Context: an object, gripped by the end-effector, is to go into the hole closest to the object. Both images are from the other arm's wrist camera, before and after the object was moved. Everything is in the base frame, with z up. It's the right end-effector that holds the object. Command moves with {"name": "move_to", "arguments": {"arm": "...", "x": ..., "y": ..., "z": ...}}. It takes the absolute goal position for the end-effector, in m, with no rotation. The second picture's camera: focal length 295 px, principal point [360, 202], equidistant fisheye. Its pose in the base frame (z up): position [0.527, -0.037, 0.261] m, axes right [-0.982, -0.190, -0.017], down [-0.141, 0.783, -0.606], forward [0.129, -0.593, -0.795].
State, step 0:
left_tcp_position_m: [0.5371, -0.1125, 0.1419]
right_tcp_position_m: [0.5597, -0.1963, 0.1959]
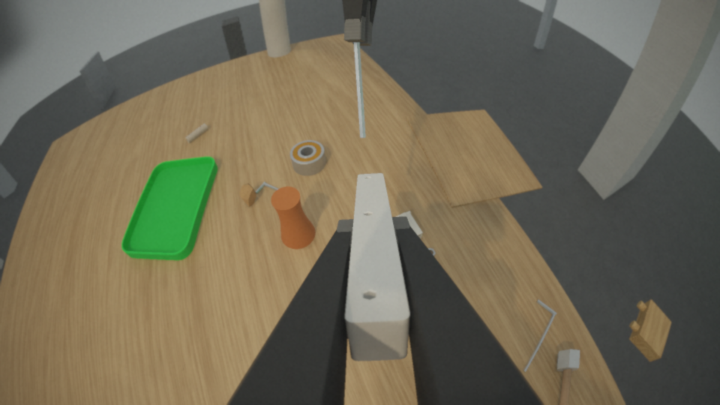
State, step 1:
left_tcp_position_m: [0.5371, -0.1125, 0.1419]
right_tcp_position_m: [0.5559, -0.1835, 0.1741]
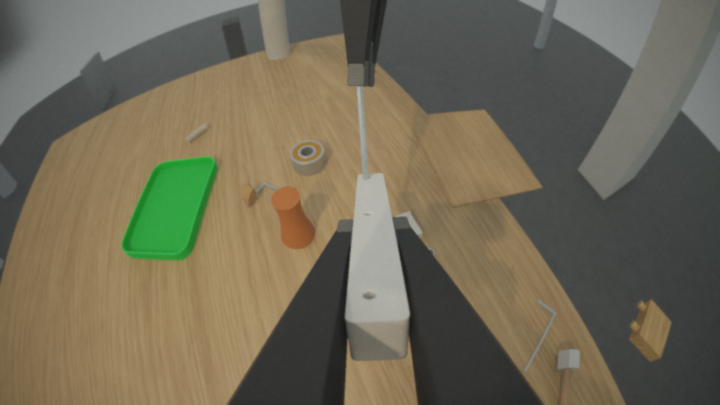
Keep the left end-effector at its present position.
{"name": "move_to", "arguments": {"arm": "left", "x": 0.5371, "y": -0.1125, "z": 0.1419}}
